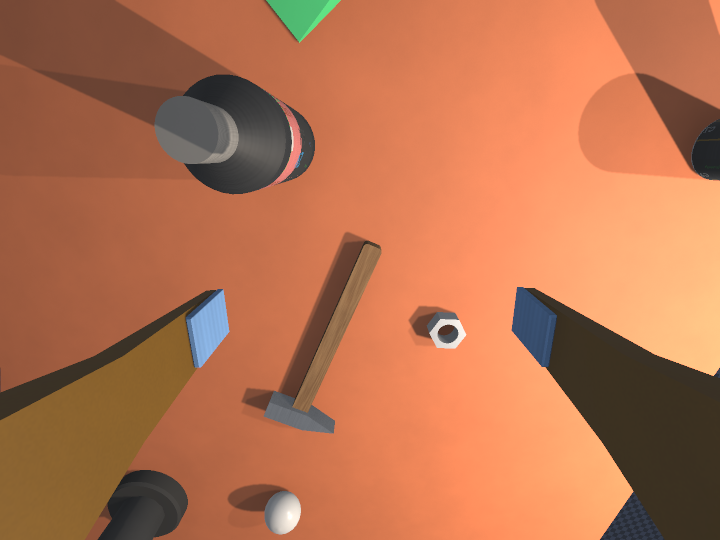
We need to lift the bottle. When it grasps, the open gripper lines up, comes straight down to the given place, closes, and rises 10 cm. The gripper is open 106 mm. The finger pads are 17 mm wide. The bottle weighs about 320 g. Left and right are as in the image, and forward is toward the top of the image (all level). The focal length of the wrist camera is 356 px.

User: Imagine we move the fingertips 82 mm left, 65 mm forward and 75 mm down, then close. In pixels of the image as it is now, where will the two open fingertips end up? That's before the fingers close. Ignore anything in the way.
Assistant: [110, 136] and [312, 133]

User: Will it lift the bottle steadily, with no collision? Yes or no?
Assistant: Yes

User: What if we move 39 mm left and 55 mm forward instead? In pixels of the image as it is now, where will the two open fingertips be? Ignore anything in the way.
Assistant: [91, 154] and [415, 149]

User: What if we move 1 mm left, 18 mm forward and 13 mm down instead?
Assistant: [232, 254] and [505, 252]

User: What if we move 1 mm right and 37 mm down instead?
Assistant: [259, 278] and [485, 276]

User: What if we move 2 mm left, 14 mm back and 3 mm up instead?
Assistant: [223, 348] and [506, 347]
